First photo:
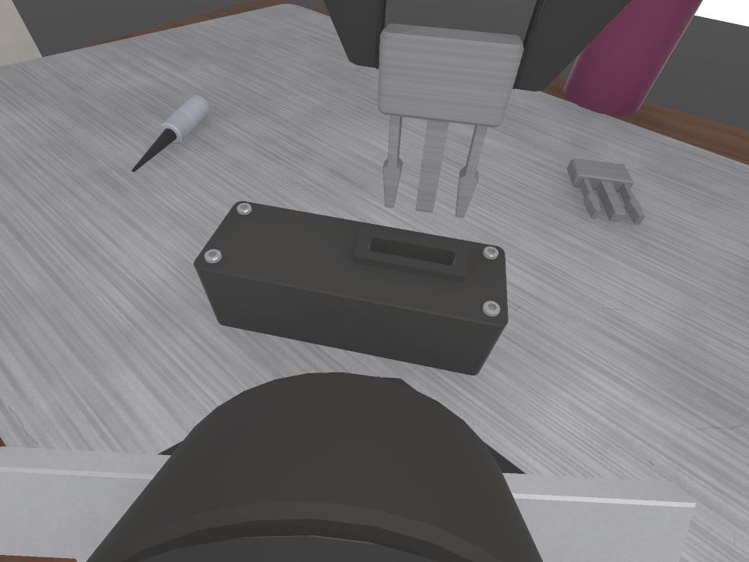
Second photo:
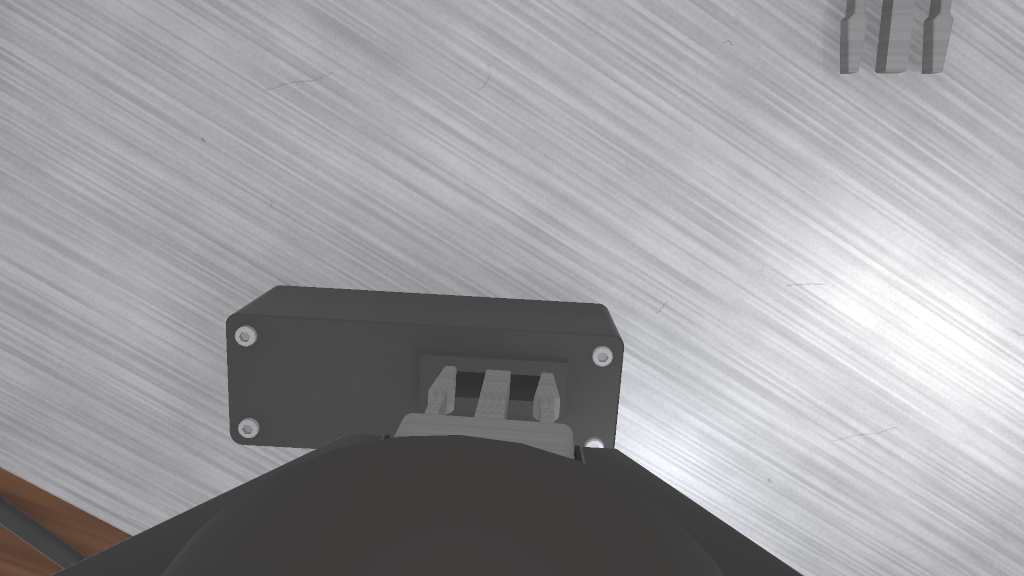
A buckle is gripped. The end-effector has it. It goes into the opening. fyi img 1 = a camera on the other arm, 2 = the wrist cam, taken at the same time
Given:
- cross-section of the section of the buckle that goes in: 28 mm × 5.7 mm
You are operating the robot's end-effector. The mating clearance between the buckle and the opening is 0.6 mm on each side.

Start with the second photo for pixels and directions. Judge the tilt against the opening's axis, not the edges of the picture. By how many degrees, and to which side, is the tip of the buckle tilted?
2° to the right
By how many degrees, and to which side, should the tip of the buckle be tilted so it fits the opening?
2° to the left
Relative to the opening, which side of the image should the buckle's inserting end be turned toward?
Left
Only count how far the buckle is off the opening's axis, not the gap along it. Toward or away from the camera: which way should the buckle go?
Away from the camera
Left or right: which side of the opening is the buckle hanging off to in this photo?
right
